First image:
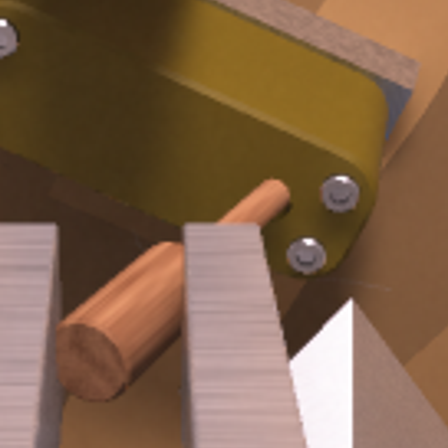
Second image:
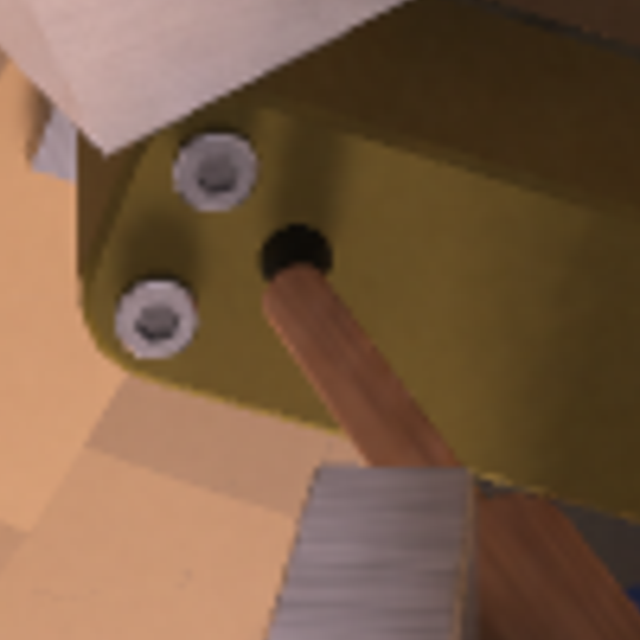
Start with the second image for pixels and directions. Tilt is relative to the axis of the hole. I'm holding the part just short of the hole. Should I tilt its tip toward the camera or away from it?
Away from the camera.

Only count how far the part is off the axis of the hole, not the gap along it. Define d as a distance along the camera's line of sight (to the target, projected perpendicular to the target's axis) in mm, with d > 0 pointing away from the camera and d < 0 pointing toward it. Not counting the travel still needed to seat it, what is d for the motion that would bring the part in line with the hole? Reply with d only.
-2.0

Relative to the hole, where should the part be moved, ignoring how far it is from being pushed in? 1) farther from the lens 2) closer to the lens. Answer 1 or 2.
2

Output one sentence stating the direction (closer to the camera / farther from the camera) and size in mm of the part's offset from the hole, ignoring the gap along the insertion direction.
The part is 2.0 mm farther from the camera.

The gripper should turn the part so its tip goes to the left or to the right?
So the tip goes to the right.
